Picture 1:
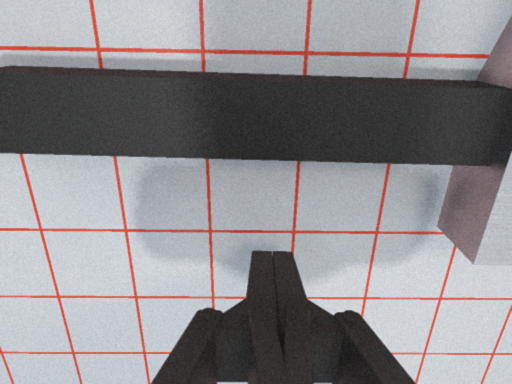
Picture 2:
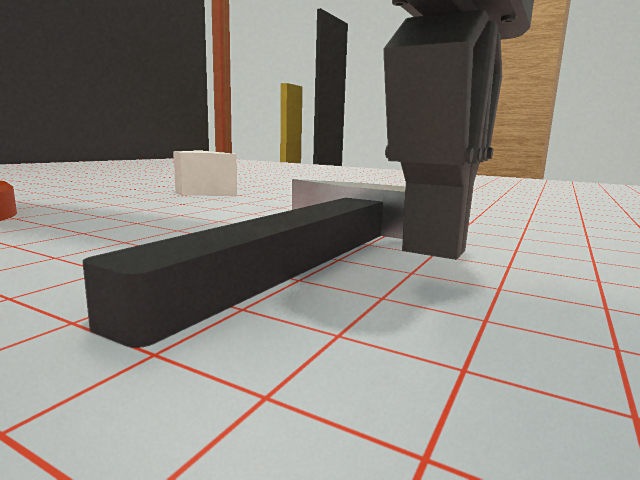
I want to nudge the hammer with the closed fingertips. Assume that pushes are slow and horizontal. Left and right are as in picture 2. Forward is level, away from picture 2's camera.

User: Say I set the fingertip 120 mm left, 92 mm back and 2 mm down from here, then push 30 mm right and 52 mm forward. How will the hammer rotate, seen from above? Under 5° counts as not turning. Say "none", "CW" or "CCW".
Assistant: none
